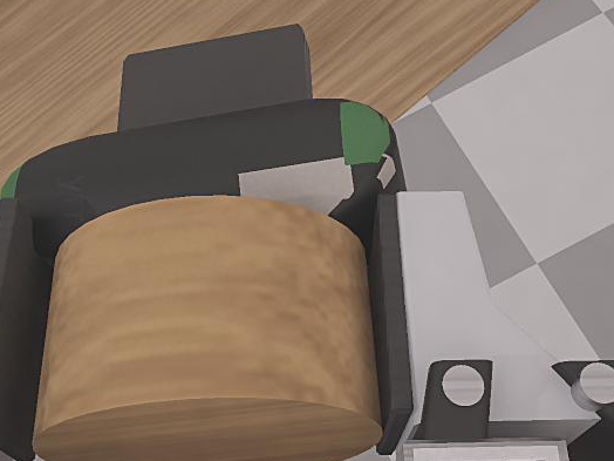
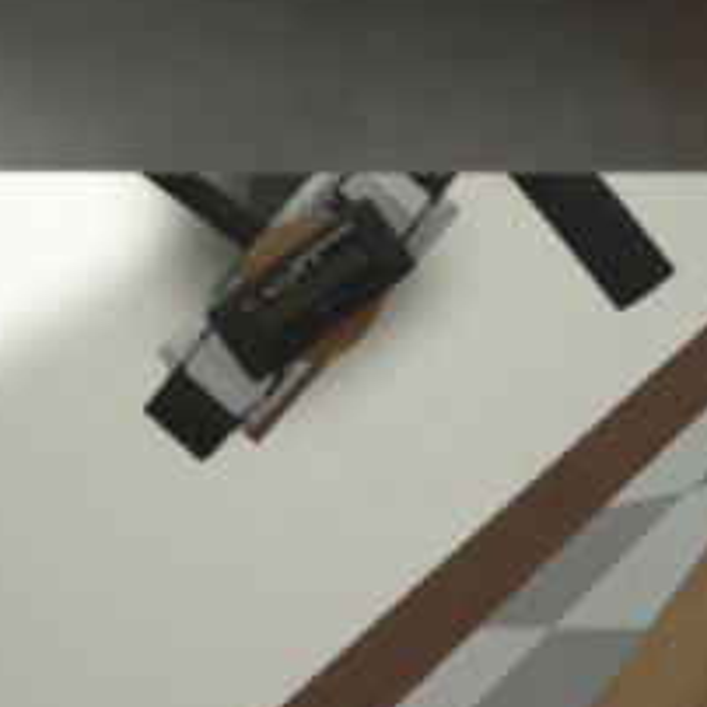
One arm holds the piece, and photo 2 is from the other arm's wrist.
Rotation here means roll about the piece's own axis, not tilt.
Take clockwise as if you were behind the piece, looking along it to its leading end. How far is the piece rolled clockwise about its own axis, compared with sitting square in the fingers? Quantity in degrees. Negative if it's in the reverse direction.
-12
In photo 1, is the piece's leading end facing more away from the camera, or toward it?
Away
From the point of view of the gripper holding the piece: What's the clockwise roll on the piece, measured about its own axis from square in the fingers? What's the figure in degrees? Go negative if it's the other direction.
-12
